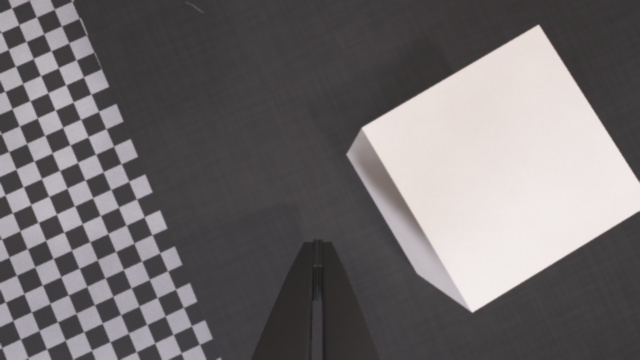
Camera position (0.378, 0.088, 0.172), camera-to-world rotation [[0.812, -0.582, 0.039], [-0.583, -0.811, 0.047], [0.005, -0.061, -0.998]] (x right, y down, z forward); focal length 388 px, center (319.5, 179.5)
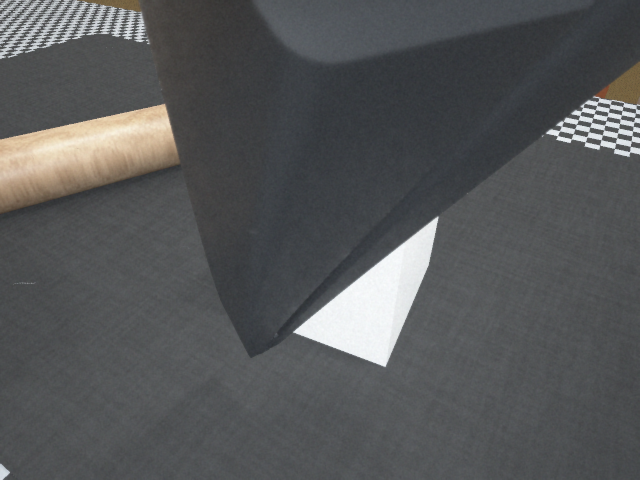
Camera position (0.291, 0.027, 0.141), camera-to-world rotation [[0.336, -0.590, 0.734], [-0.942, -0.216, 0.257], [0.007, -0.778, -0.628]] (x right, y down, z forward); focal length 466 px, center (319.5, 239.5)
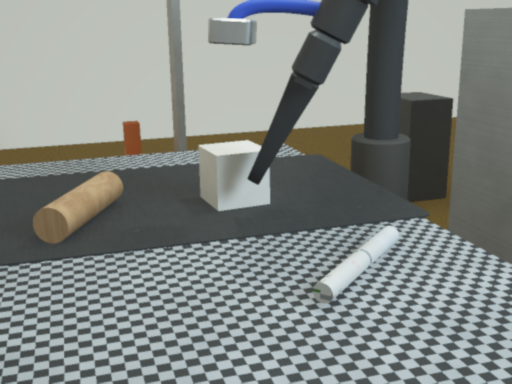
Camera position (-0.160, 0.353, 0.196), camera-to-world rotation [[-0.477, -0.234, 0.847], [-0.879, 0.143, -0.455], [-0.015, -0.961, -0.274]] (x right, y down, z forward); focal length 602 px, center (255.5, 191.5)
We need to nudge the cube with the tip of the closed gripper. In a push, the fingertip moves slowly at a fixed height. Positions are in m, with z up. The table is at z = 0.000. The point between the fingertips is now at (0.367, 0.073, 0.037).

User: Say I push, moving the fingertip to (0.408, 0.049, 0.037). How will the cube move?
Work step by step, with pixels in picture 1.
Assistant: The push goes from (317, 256) to (454, 246).
In picture 1, it goes mostly right.
The center of mass is at (466, 173). Projected to the push's height, it's at (473, 172).
The push's line passes below the center of mass.
Pushing right, below the center of mass, turns it counterclockwise.
Answer: It slides, and turns counterclockwise by about 20° (seen from above).
